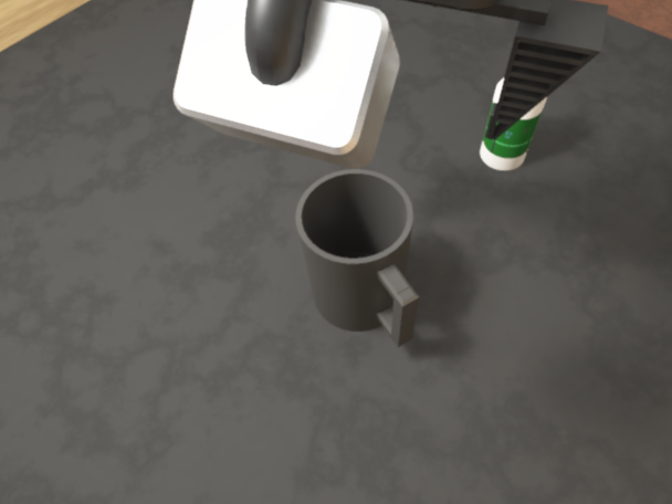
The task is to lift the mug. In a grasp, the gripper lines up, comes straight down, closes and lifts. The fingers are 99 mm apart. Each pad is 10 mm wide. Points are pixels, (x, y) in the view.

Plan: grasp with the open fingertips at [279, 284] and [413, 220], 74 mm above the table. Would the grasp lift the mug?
Yes.
